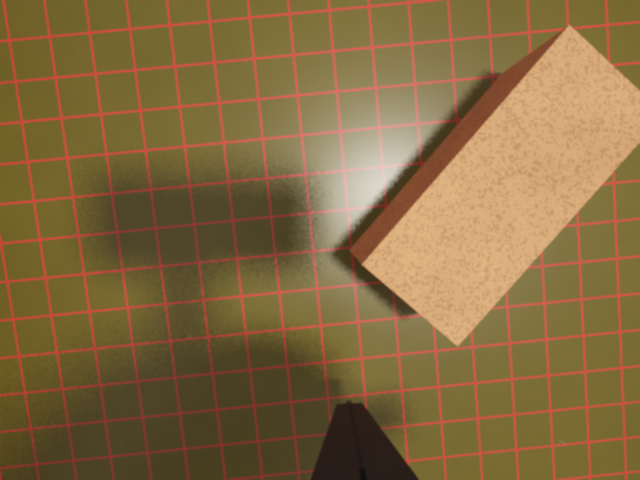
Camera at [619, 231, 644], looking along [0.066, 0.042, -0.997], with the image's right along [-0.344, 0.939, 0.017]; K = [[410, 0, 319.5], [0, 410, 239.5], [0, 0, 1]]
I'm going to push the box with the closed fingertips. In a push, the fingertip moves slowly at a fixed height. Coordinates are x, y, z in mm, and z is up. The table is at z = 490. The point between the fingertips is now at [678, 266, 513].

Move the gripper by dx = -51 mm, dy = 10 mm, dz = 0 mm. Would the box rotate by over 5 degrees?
No

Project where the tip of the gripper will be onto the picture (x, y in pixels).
[432, 280]

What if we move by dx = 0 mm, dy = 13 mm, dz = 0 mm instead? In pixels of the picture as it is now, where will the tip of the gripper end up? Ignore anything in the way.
[386, 426]
